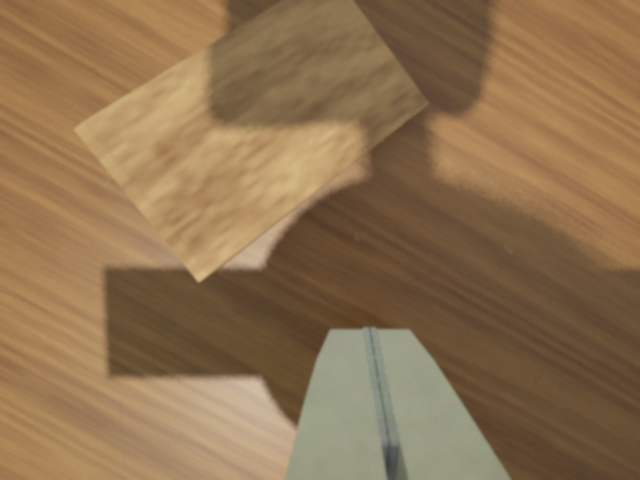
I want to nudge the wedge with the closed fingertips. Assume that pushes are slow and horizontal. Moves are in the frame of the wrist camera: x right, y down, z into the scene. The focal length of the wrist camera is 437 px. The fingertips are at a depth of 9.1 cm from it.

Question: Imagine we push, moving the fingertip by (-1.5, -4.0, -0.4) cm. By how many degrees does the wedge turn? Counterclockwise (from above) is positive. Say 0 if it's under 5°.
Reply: 10

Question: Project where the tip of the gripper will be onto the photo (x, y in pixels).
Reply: (295, 148)
